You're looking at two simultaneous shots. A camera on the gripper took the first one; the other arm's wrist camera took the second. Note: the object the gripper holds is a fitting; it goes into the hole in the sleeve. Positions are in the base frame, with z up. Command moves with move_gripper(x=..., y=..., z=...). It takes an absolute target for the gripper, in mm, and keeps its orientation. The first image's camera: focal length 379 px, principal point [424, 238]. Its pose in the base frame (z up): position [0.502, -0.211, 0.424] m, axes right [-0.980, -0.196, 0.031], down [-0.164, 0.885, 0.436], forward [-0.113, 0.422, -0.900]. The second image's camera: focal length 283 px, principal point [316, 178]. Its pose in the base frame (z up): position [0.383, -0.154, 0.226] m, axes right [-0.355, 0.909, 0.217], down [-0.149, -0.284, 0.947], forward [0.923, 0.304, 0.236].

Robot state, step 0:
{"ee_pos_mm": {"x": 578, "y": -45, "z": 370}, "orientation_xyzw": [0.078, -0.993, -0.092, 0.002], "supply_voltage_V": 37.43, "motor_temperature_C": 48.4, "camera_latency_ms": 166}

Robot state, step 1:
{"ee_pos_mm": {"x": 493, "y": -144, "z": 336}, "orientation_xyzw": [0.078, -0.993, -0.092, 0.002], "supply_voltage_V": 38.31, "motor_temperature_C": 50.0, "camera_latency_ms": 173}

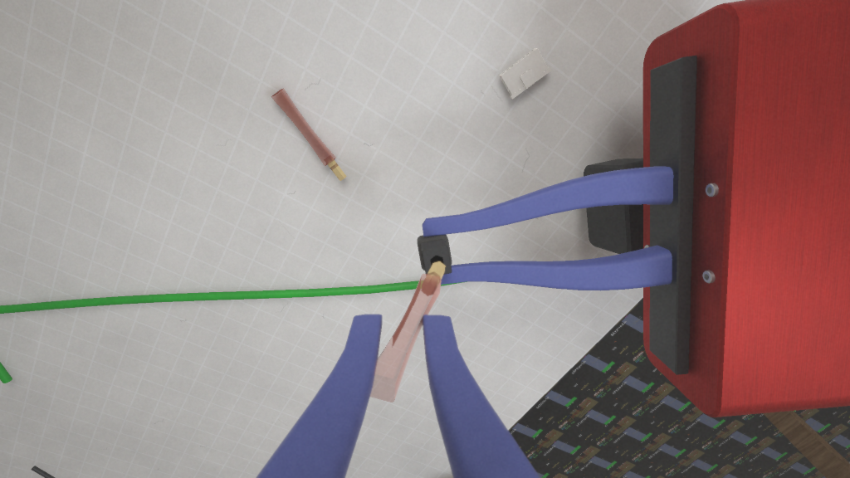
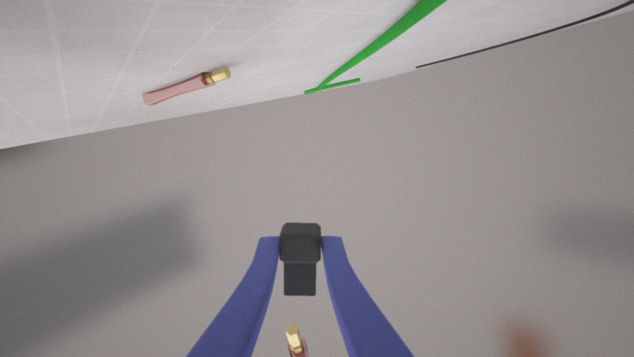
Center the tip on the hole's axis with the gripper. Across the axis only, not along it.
move_gripper(x=492, y=-141, z=337)
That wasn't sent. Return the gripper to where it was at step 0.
move_gripper(x=578, y=-45, z=370)
